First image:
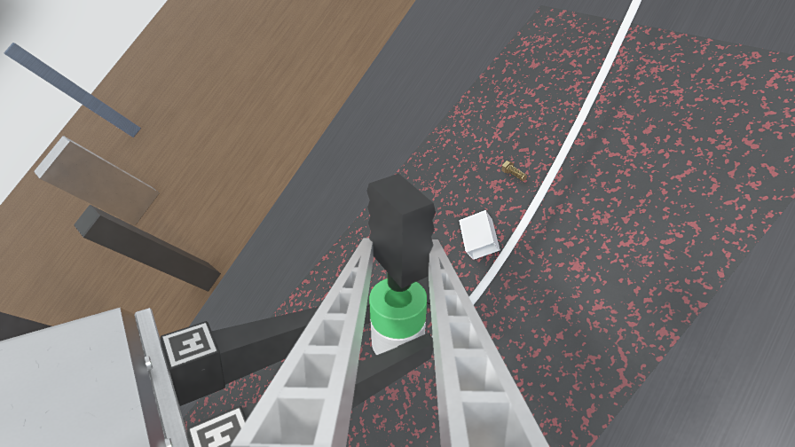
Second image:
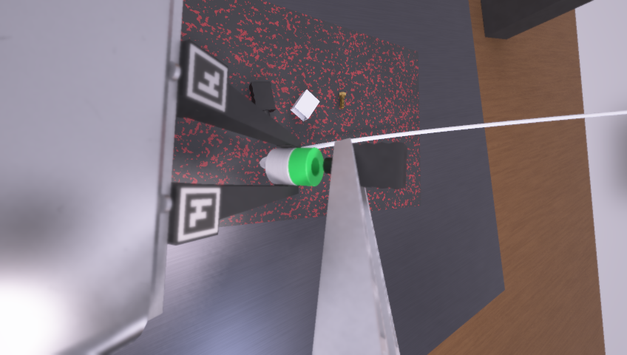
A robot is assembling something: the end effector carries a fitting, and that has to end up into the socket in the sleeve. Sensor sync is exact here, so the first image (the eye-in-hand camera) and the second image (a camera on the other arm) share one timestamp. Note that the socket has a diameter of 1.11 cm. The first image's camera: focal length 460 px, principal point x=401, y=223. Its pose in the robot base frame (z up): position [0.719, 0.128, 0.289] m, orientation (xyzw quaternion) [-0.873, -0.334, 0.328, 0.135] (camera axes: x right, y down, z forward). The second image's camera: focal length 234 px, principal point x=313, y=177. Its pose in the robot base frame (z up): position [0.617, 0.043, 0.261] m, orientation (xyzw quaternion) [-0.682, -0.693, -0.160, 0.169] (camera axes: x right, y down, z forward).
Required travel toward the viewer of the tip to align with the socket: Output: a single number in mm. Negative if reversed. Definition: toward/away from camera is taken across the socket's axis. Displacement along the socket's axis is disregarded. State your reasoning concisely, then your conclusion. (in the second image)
The second image: tip at x=326, y=165, socket at x=315, y=166
The first image: tip at x=399, y=283, socket at x=398, y=296
Let g be the gap along the axis, d the offset away from the second image's camera, and s the offset downward in the second image
s ≈ -0.9 mm
In the second image it looks 6.1 mm out along the axis: 0.89 g + 0.46 d = 6.1
In the first image it looks 0.4 mm across the axis (right is positive): 0.79 d + 0.61 s = 0.4
Solving: g = 6.2 mm, d = 1.2 mm
Answer: 1.2
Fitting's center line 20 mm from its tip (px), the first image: x=399, y=246
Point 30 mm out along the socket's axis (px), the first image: x=398, y=241
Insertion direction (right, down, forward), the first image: [-0.01, 0.78, 0.62]
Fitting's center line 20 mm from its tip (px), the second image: x=358, y=165
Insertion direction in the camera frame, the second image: [-0.88, -0.03, 0.47]
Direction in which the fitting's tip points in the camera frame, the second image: [-0.88, -0.03, 0.47]
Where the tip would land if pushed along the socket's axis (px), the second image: x=316, y=165
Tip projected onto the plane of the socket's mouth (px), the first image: x=399, y=294
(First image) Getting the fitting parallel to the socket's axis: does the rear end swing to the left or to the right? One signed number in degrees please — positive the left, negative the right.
0
